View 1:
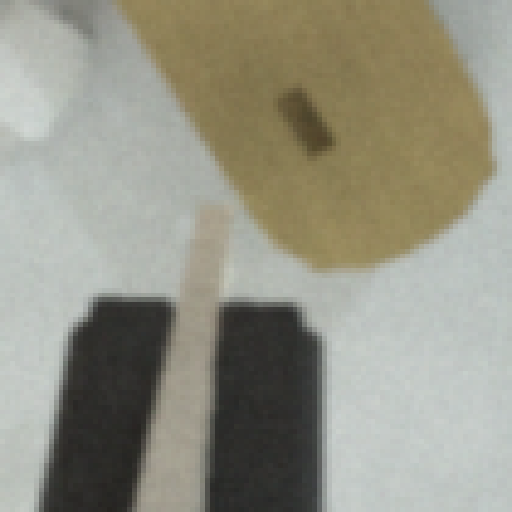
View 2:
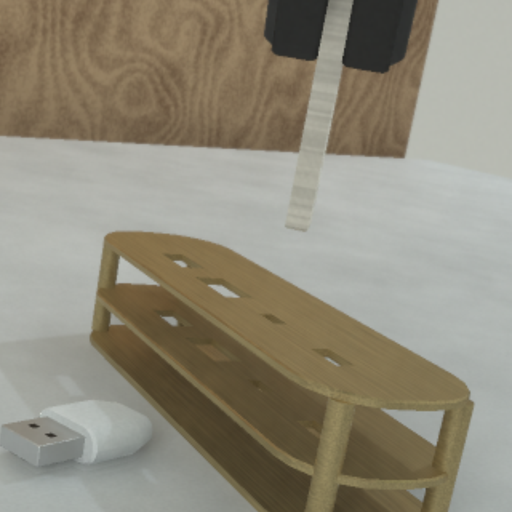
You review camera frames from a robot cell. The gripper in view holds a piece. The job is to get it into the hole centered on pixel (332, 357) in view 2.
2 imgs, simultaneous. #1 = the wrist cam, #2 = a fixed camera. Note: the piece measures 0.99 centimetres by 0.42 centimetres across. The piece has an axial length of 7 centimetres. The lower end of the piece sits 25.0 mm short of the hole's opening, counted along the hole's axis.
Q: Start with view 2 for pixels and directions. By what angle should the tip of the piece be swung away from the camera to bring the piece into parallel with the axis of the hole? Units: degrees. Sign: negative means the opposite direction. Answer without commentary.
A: 1

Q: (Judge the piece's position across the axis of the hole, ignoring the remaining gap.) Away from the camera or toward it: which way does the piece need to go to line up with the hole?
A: away

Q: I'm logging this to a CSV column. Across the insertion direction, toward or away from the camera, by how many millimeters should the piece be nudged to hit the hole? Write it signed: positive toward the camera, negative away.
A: -8.0
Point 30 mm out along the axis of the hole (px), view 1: (307, 194)
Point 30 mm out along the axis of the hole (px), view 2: (363, 205)
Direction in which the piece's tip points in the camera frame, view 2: [-0.16, 0.95, 0.25]
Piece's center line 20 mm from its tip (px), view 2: (319, 117)
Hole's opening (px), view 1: (305, 122)
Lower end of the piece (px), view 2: (297, 227)
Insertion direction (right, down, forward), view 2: [-0.15, 0.95, 0.27]
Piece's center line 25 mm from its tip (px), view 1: (201, 325)

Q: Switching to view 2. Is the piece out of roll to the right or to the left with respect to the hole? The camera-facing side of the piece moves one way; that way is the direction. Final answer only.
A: Left

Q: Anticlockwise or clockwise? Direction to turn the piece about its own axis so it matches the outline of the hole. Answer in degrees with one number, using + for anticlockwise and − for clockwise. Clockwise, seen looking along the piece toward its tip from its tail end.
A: 33
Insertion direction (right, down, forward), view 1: [0.01, -0.15, 0.99]
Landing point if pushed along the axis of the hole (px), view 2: (273, 356)
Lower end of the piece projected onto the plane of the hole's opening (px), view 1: (225, 176)
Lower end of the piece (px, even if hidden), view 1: (215, 241)

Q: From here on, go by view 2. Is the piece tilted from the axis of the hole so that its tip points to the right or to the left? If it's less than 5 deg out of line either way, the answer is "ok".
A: ok
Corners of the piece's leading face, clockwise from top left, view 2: (291, 222), (307, 225), (304, 231), (287, 228)
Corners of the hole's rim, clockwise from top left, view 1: (273, 100), (300, 84), (337, 145), (311, 160)

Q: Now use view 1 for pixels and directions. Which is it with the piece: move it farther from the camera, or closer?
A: Move it closer to the camera, 8.6 mm.

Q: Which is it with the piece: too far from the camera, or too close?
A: Too far from the camera, 8.6 mm.

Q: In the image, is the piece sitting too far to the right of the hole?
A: No

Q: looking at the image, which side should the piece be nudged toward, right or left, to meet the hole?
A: right
